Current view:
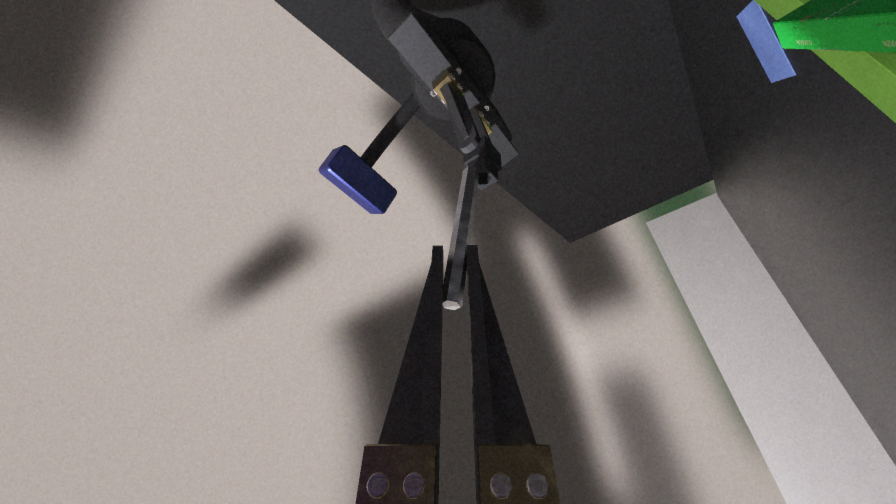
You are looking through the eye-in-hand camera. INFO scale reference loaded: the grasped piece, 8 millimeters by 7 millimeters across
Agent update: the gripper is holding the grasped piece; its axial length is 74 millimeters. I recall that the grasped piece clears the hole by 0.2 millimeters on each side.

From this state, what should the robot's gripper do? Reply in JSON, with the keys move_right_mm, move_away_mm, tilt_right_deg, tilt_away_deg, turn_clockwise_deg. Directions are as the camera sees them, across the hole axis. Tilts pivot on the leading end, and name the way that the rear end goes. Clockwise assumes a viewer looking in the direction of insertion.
{"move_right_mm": 5.7, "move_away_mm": 5.3, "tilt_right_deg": 5, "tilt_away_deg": -3, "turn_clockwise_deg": -18}
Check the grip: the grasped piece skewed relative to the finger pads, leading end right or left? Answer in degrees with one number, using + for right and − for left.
+8
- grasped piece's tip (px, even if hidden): [471, 171]
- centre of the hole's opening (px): [482, 178]
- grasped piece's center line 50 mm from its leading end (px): [458, 252]
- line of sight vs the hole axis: 37°
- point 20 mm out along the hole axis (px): [483, 205]
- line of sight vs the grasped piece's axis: 39°
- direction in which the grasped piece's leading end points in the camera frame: [0.14, -0.77, 0.62]
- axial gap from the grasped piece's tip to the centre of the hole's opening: 1 mm
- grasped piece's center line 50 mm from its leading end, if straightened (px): [469, 248]
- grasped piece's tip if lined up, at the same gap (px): [482, 180]
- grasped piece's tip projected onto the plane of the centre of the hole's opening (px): [471, 170]
